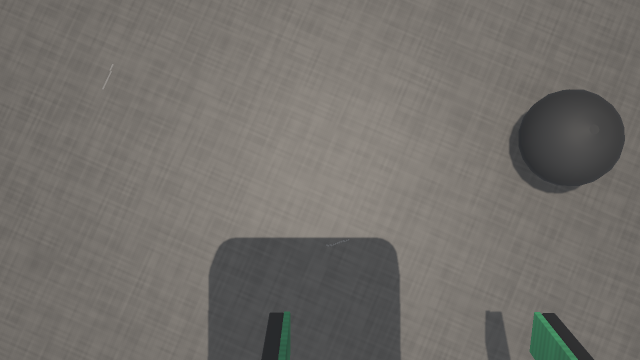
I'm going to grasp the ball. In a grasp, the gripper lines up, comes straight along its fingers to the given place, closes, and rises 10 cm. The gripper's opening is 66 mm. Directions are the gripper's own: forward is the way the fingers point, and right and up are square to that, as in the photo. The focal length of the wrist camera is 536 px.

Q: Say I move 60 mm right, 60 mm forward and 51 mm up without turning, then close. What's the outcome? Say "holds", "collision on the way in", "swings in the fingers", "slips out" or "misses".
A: holds

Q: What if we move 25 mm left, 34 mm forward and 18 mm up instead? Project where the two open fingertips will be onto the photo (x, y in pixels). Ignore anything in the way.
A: (217, 225) and (419, 225)

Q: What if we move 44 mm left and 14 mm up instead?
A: (123, 283) and (370, 284)

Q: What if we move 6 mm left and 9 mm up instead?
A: (269, 301) and (513, 301)

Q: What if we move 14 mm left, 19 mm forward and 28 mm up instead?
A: (245, 213) and (470, 214)

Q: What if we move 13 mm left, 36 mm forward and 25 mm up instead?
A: (255, 204) and (456, 205)
